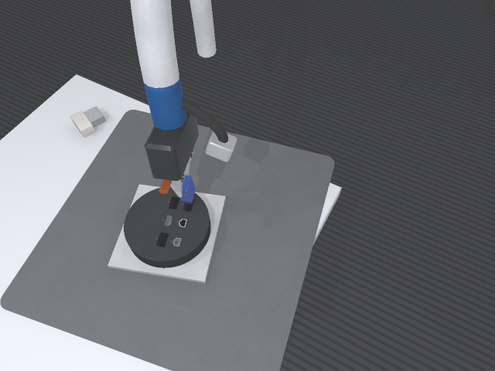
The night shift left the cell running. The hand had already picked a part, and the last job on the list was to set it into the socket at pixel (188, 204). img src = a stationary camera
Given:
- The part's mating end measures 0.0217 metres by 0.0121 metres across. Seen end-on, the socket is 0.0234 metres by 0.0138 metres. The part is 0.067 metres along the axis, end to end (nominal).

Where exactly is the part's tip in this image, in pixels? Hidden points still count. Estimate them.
[190, 197]
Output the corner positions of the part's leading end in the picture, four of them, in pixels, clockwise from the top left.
[188, 191], [194, 192], [192, 204], [185, 203]
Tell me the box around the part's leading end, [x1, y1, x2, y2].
[185, 191, 194, 204]
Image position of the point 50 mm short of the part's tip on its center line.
[185, 187]
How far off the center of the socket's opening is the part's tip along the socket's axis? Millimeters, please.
Can't tell exactly at this size: probably 0 to 40 mm. A closer look would help.
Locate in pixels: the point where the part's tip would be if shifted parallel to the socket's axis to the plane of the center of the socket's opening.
[190, 198]
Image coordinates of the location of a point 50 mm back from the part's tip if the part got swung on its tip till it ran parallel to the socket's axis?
[185, 180]
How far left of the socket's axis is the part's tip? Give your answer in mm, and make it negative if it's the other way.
-5.1
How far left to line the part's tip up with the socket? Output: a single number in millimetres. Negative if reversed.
5.1
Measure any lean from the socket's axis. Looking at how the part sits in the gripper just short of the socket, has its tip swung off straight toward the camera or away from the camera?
Its tip has swung 13° away from the camera.
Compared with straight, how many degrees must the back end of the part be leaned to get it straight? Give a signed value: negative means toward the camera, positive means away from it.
+13°
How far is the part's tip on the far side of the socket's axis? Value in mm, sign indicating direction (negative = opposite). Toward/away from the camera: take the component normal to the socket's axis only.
10.9
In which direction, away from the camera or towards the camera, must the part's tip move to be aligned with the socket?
Towards
